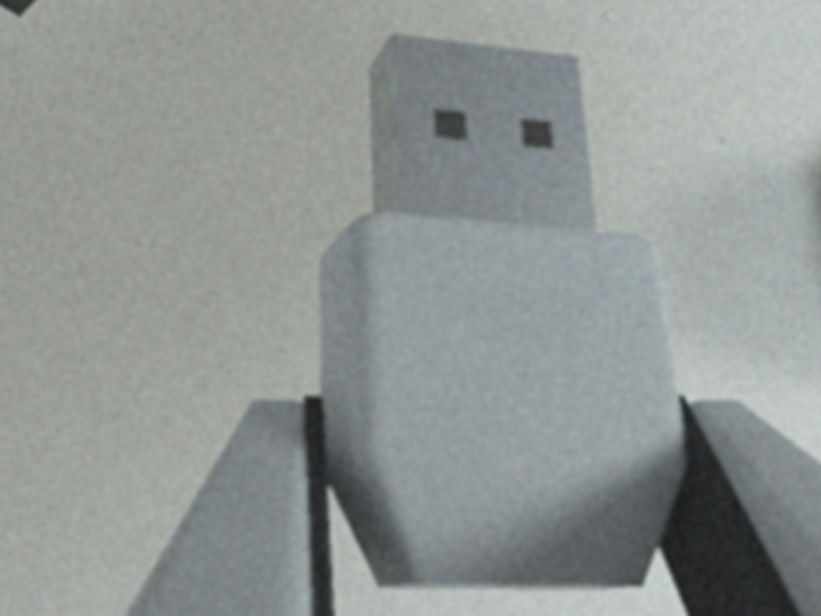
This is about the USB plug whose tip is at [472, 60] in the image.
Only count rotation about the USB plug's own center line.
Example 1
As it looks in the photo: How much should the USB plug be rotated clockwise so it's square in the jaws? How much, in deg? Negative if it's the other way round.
-13.1
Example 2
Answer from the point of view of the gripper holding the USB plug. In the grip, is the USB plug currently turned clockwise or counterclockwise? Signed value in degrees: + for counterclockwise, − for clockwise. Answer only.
-13.1
